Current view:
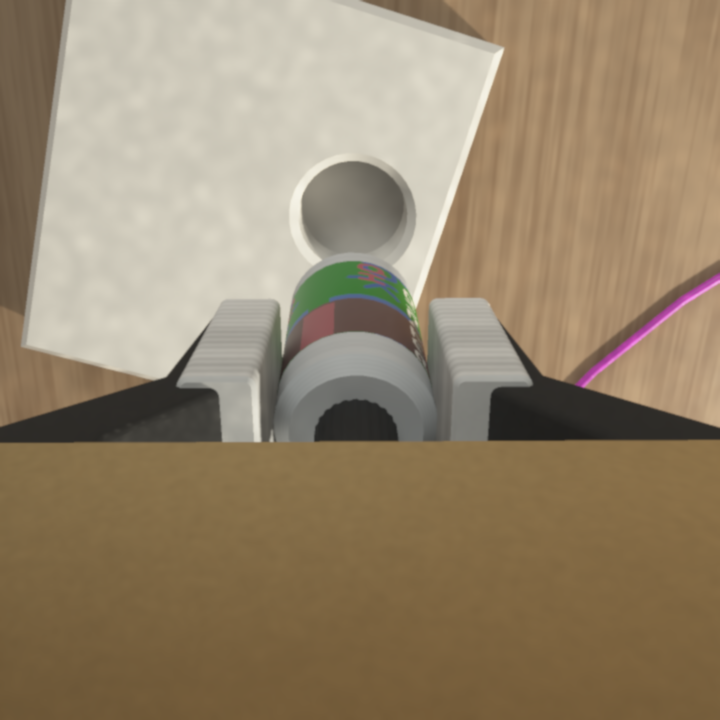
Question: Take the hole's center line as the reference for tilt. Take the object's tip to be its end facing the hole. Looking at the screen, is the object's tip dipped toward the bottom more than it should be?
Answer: No

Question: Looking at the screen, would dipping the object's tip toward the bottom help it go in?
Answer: Yes

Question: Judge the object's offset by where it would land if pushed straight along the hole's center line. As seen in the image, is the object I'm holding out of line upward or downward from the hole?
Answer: downward
